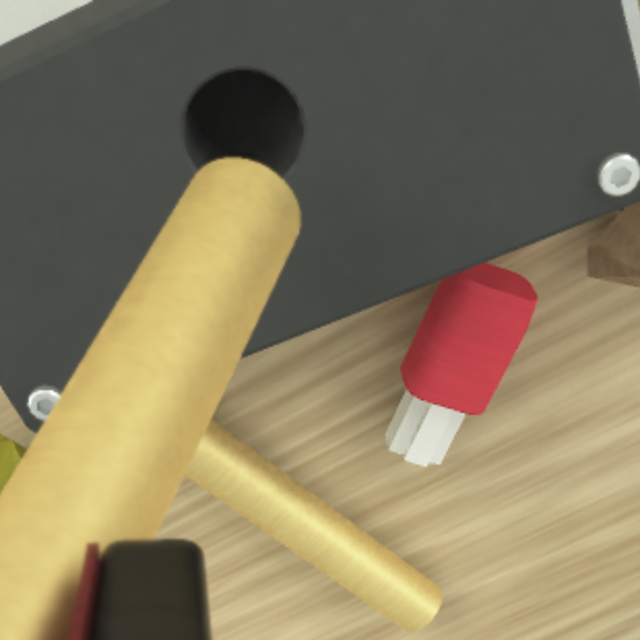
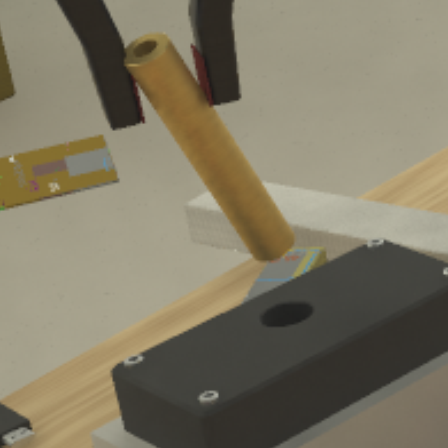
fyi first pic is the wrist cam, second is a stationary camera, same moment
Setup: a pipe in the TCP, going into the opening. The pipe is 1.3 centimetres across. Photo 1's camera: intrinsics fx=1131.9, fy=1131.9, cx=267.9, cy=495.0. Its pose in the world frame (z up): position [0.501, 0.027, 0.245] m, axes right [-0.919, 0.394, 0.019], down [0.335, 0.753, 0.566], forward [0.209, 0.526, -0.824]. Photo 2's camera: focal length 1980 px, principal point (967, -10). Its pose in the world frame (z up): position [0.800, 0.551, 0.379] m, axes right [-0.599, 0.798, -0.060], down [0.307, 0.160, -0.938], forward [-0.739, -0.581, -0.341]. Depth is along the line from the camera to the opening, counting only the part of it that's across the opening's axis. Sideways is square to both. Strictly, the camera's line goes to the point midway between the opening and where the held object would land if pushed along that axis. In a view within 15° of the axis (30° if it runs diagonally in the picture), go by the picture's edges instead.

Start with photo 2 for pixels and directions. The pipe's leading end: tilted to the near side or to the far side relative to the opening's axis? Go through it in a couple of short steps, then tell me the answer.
If it were straight, the pipe would be seen about 66° from end-on
It's seen about 51° from end-on
Its tail end leans 66 - 51 = 15° to the near side, so its leading end points to the far side
Final answer: far side

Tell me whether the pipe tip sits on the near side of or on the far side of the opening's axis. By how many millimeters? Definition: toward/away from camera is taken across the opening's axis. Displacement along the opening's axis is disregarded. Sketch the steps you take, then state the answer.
Photo 2: leading end at (273, 245), opening at (286, 313)
Photo 1: leading end at (243, 211), opening at (243, 133)
Let g be the gap along the axis, d the offset away from photo 2's camera, and s the offset to the right in photo 2
s ≈ 0.2 mm
In photo 2 it looks 20.3 mm out along the axis: 0.9 g + 0.44 d = 20.3
In photo 1 it looks 8.1 mm out along the axis: 0.29 g - 0.95 d + 0.11 s = 8.1
Solving: g = 23.2 mm, d = -1.4 mm
Final answer: near side, 1.4 mm

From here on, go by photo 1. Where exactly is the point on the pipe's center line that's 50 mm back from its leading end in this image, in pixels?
(59, 553)

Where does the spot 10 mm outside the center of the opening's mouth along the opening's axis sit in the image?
(243, 158)

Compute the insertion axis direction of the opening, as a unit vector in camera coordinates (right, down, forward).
[-0.02, -0.57, 0.82]

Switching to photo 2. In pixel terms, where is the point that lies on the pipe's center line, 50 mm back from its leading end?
(195, 125)

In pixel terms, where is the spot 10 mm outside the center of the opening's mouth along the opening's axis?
(280, 283)

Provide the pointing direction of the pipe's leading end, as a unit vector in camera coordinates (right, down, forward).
[0.20, 0.74, 0.64]

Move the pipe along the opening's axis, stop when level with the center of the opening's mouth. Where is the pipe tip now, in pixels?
(287, 315)

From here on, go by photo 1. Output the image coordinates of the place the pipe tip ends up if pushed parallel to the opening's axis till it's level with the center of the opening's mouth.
(243, 144)
